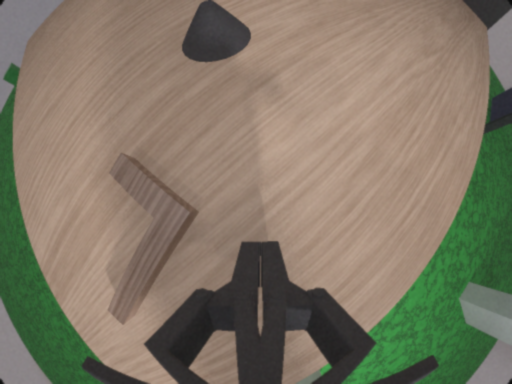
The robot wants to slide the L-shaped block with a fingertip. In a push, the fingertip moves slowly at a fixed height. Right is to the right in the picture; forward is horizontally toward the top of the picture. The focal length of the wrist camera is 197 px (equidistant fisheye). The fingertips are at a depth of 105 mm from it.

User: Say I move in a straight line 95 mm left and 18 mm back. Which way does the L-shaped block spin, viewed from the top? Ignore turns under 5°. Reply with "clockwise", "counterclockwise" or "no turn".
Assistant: clockwise

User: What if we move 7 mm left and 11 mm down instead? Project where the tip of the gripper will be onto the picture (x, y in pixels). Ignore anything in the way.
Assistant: (248, 250)

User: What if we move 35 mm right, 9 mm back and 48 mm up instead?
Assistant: (357, 303)
